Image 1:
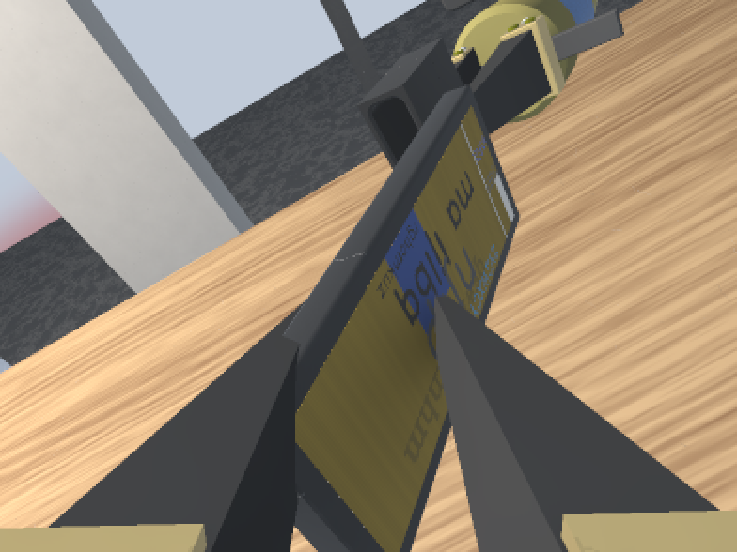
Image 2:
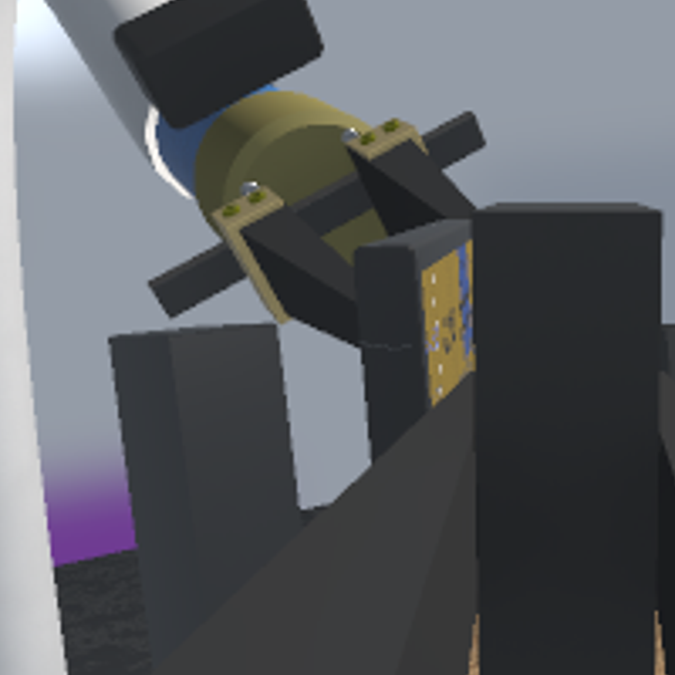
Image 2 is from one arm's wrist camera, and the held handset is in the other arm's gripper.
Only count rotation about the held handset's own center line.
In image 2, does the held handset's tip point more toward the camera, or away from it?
Toward
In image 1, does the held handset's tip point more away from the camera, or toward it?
Away
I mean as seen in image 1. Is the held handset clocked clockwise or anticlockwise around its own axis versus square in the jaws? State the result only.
Anticlockwise
